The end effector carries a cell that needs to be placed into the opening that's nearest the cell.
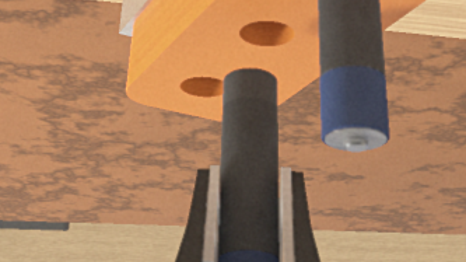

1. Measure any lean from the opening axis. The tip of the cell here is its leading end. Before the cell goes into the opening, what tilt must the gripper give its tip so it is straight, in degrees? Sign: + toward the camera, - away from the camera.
+5°

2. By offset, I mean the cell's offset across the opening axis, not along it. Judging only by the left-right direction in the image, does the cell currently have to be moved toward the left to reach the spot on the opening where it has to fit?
No

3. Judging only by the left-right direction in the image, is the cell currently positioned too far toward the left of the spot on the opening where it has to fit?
Yes

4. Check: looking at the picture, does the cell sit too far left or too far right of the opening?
Too far left
